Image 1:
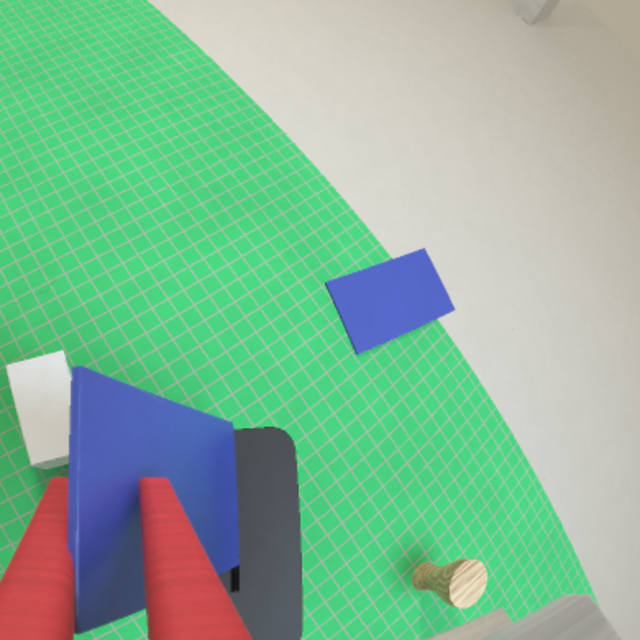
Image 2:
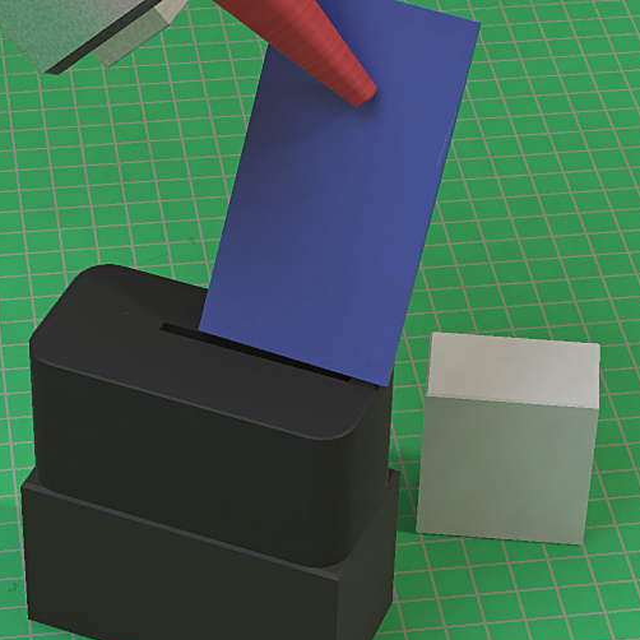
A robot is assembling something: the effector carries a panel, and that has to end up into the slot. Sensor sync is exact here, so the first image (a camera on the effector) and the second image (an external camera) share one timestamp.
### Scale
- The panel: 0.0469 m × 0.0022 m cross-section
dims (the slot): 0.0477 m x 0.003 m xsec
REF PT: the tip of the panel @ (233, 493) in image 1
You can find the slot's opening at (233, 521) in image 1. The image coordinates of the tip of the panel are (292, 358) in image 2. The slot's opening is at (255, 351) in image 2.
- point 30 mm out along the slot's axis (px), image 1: (261, 529)
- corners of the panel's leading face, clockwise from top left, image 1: (227, 423), (233, 422), (239, 564), (232, 564)
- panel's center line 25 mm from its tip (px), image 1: (205, 496)
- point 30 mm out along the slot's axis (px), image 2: (256, 249)
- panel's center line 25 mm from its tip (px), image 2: (318, 254)
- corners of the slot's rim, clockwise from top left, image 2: (164, 322), (353, 374), (348, 382), (158, 329)
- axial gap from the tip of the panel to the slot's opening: 1.2 mm
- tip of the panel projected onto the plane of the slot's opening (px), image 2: (292, 362)
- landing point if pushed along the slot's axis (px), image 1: (232, 493)
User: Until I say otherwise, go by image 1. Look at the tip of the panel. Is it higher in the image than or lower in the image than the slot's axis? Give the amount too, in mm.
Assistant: 9.4 mm higher
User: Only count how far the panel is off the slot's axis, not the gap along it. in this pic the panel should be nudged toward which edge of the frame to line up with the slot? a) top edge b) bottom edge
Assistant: b
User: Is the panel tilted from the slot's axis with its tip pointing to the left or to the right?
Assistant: right
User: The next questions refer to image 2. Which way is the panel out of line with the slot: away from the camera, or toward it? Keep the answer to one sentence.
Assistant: It is out of line toward the camera.
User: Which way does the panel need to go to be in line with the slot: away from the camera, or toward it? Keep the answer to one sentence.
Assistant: It needs to go away from the camera.
